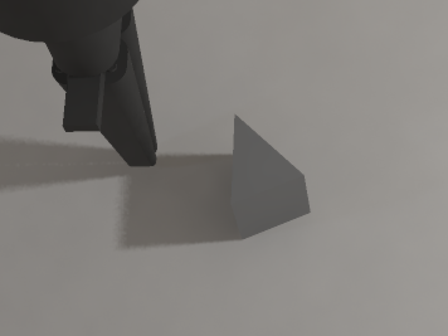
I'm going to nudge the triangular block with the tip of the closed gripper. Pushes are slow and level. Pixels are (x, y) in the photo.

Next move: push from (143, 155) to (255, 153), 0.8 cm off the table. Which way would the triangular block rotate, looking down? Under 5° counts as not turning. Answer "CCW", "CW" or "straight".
CW
